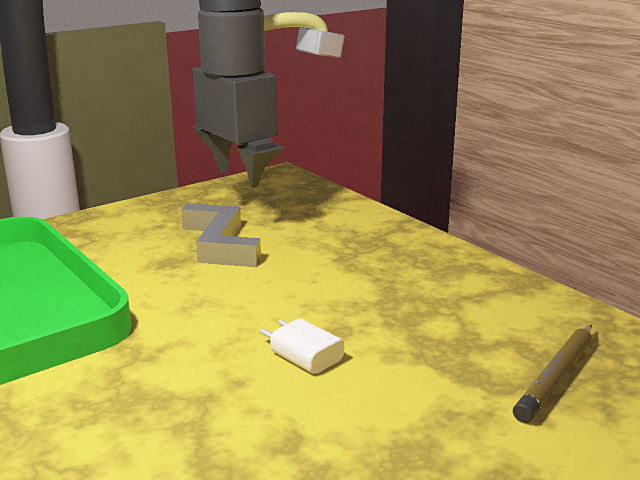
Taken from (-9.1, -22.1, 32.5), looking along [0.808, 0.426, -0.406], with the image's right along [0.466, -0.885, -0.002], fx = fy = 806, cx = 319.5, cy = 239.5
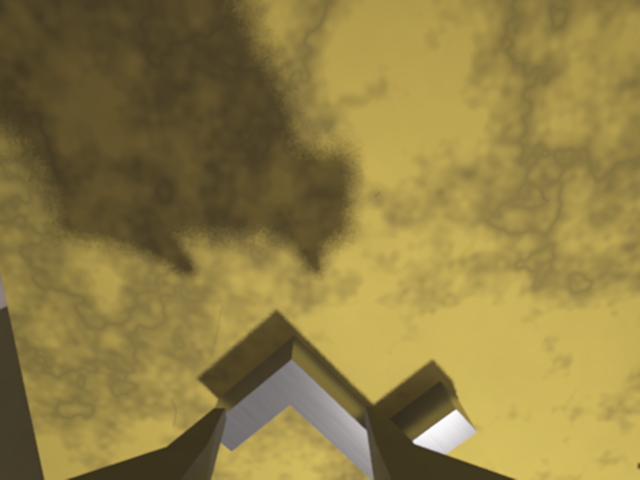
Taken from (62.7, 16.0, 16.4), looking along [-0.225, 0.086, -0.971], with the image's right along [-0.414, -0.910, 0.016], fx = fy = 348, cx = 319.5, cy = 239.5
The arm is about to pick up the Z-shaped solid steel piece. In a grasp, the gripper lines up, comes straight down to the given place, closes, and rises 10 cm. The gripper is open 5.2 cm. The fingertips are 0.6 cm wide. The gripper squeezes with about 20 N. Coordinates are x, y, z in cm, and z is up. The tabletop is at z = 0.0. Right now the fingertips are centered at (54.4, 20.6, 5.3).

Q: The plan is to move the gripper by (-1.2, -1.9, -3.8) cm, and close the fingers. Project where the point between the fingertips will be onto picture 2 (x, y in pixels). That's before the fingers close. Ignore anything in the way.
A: (345, 360)

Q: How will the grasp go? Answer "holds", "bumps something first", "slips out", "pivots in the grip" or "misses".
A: bumps something first

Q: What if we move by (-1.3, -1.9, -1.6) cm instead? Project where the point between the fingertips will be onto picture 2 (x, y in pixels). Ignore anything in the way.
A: (352, 393)

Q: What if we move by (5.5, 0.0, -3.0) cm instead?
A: (243, 261)

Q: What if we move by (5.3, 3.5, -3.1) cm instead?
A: (175, 296)

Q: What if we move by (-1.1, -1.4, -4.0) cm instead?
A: (335, 360)

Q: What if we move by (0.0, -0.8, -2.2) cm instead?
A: (315, 368)

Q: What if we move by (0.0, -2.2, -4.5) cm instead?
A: (341, 330)

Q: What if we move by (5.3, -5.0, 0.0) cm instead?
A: (362, 232)
